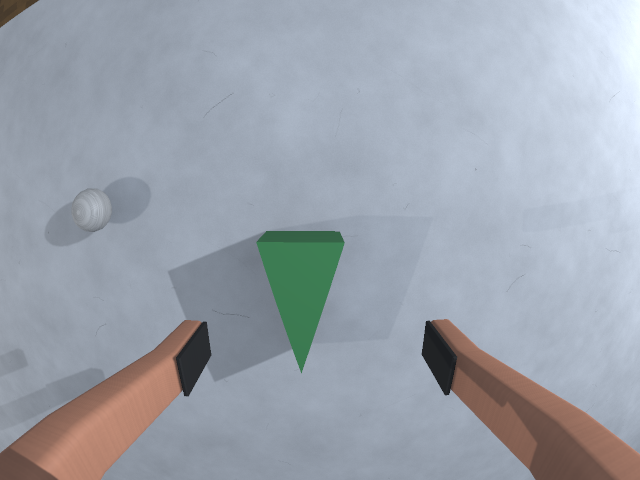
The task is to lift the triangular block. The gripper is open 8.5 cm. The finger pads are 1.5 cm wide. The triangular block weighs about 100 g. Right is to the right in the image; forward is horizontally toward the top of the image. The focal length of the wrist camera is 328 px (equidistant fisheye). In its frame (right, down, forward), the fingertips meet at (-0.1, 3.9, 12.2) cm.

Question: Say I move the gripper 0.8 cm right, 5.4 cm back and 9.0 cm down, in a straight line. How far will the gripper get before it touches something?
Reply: All the way
